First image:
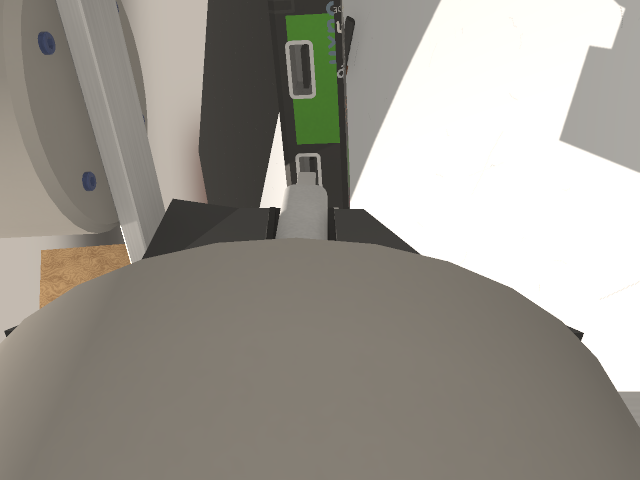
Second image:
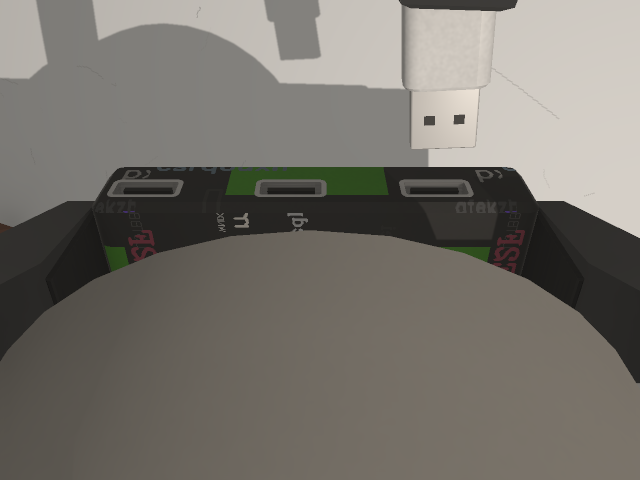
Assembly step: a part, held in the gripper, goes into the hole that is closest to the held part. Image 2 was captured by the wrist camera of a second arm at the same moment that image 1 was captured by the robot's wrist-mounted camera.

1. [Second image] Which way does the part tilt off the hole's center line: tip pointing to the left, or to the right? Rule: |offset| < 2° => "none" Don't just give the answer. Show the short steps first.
Tip at [441, 144]
20 mm back along its center line: [446, 35]
If it were straight, that would be at [456, 36]
The difference has a component of 10.8 px to the left
At about 6.01 px/mm, that's 10.8 / 6.01 = 1.8 mm
Its tail end leans asin(1.8 / 20) = 5° that way, so its tip points to the right
=> right

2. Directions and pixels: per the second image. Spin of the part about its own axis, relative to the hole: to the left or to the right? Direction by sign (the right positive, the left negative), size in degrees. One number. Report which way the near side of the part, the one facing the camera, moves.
-5
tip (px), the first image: [306, 193]
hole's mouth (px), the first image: [309, 177]
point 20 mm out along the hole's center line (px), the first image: [303, 213]
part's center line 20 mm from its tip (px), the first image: [303, 227]
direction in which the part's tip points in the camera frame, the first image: [0.01, -0.45, 0.89]
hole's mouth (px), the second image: [435, 188]
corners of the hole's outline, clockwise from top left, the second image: [403, 182], [464, 182], [469, 194], [406, 194]
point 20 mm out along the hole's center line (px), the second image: [449, 92]
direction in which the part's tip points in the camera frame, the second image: [0.08, 0.84, 0.54]
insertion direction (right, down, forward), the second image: [0.00, 0.81, 0.58]
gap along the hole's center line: 9.7 mm
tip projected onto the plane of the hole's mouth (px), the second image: [435, 188]
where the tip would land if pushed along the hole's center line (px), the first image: [309, 177]

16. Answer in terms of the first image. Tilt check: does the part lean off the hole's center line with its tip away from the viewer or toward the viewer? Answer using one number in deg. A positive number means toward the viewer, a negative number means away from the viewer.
-5

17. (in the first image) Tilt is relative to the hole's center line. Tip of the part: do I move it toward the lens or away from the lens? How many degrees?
Toward the lens, 5°
